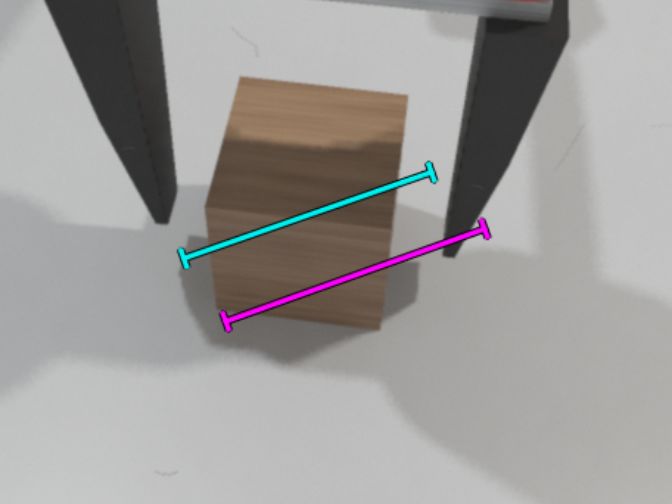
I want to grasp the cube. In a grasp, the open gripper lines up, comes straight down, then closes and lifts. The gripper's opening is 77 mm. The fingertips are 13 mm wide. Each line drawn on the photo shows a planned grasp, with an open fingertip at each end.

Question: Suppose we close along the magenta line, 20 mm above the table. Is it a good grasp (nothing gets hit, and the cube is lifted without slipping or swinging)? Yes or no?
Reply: No
